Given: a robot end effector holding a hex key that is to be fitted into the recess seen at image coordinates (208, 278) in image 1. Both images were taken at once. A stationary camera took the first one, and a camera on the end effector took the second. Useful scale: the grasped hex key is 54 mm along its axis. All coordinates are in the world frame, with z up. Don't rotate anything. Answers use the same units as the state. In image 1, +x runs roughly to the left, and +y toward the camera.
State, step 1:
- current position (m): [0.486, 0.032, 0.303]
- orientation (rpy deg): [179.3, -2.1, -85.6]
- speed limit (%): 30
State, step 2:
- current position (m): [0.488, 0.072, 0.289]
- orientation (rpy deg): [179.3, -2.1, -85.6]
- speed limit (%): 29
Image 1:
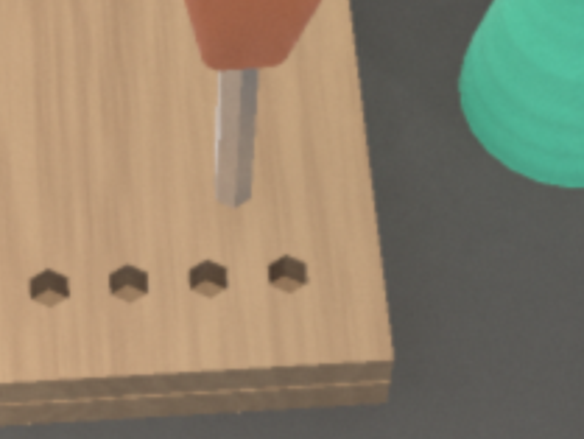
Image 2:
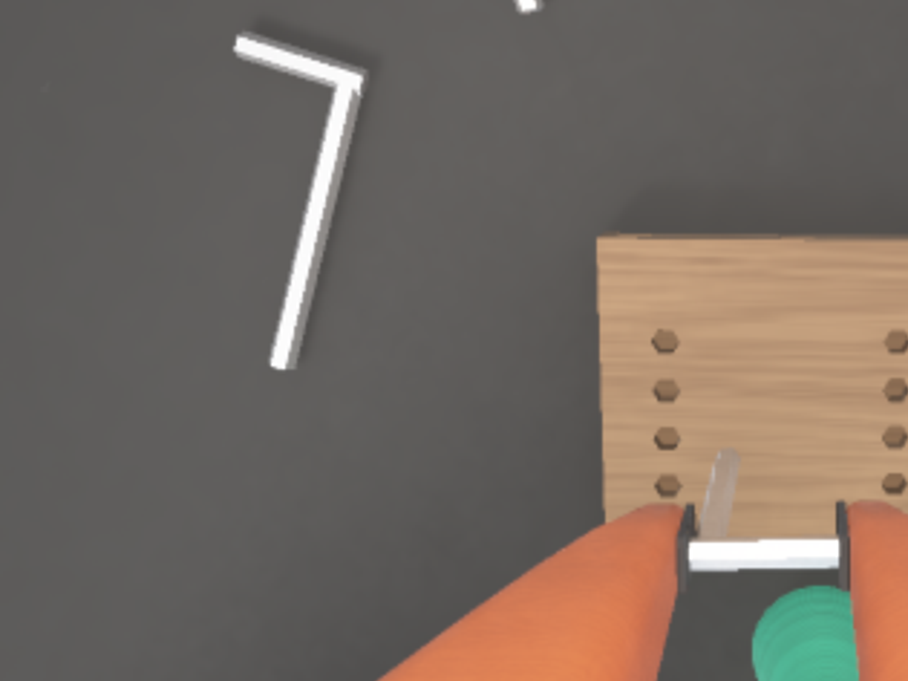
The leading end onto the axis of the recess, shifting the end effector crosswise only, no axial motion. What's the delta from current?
[0.003, 0.011, 0.000]
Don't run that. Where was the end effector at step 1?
[0.486, 0.032, 0.303]
